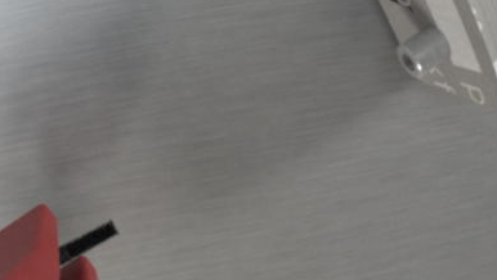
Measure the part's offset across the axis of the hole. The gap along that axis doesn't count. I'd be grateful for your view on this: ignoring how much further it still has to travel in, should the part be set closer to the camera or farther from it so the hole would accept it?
closer
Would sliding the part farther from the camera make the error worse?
Yes
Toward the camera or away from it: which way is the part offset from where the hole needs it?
Away
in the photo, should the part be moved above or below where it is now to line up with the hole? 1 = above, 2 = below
2
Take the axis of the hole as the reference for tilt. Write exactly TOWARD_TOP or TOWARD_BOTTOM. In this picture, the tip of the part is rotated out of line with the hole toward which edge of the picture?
TOWARD_BOTTOM
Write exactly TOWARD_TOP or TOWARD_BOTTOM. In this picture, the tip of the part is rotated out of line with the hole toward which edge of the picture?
TOWARD_BOTTOM
